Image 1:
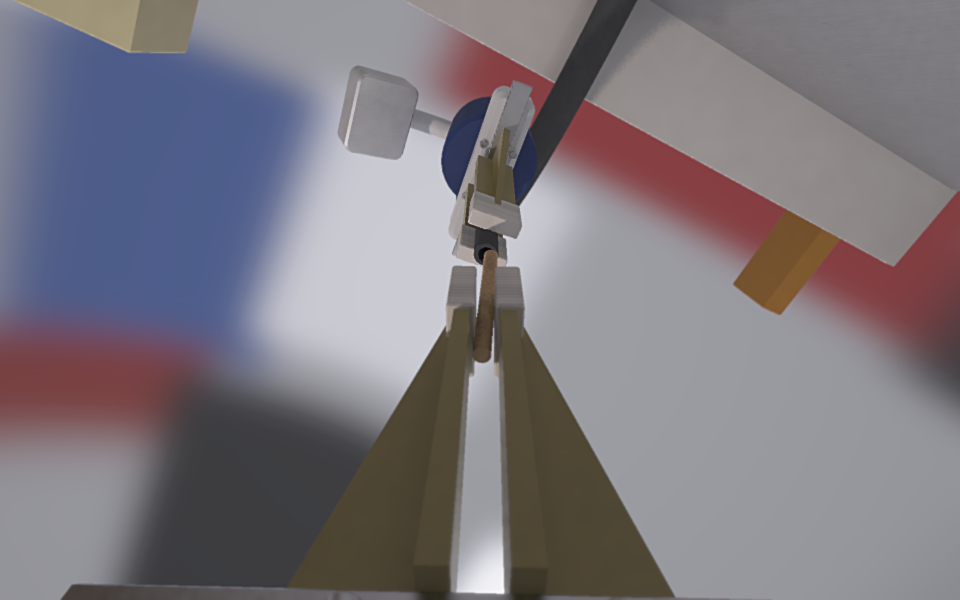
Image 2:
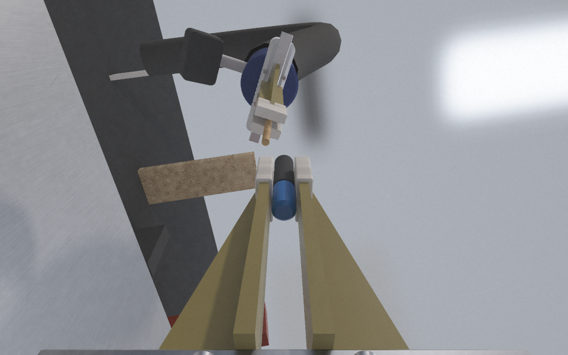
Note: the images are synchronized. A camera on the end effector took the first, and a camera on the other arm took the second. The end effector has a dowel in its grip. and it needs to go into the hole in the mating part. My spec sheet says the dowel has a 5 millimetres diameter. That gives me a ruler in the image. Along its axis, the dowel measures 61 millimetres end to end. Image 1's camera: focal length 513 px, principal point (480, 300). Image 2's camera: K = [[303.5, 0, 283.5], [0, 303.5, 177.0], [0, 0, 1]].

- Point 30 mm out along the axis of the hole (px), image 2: (284, 143)
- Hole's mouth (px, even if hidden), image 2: (284, 163)
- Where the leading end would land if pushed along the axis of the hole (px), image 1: (490, 228)
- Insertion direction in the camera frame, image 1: [0.02, -0.50, 0.87]
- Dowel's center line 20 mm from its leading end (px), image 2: (267, 130)
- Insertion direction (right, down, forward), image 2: [0.00, 0.47, -0.88]
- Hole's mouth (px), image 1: (486, 254)
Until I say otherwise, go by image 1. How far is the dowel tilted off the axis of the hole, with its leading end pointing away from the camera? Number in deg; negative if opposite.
0
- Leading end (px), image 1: (491, 256)
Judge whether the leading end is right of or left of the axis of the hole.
Right
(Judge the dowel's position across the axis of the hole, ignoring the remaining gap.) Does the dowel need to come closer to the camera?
No.
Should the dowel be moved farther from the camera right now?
Yes
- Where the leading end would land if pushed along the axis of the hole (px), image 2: (262, 159)
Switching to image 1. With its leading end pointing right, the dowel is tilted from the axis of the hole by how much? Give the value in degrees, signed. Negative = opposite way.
2
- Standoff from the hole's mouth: 26 mm
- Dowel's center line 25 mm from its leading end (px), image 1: (487, 288)
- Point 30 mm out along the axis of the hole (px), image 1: (485, 289)
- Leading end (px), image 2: (265, 142)
